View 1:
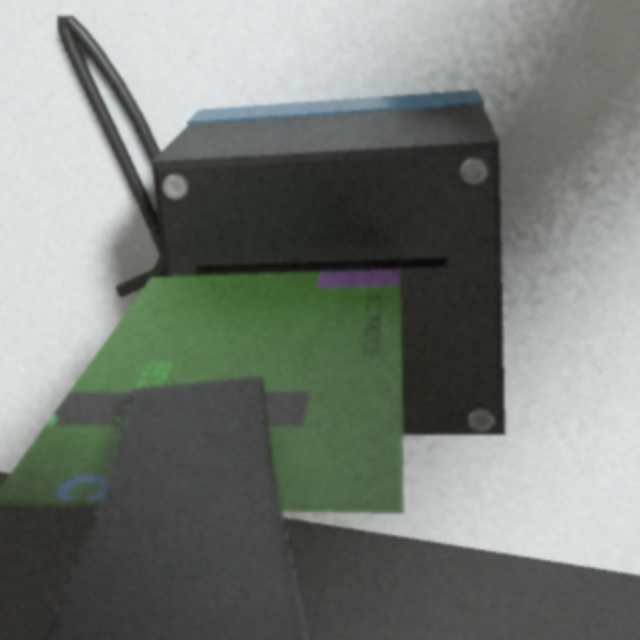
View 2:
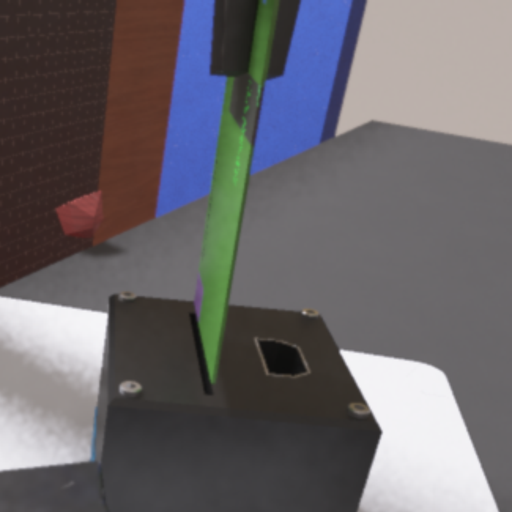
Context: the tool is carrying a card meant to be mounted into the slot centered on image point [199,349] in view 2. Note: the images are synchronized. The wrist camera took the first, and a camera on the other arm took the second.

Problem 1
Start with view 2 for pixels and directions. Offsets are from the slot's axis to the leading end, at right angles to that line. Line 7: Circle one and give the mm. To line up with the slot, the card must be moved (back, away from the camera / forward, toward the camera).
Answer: Back, away from the camera, 9 mm
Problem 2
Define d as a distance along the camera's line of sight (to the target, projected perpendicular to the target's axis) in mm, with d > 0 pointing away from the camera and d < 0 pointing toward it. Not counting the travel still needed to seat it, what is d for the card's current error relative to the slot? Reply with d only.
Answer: -9
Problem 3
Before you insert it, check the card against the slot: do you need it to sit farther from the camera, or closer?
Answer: Farther
